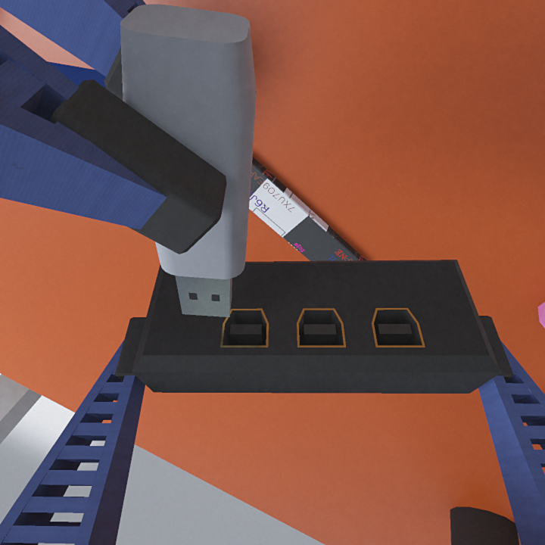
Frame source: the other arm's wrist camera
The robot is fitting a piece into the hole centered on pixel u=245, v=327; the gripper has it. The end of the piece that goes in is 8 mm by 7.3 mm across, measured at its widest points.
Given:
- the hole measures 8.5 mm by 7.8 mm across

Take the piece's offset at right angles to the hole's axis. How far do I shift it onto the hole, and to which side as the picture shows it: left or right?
5.1 mm to the right

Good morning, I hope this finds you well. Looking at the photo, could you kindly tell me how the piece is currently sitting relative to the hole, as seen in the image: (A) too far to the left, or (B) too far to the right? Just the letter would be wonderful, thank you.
A

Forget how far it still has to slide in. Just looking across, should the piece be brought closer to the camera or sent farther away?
closer

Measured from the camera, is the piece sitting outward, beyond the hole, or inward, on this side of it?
Outward

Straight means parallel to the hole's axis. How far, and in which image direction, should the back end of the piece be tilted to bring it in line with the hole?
9° to the left

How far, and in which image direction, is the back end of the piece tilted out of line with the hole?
9° to the right
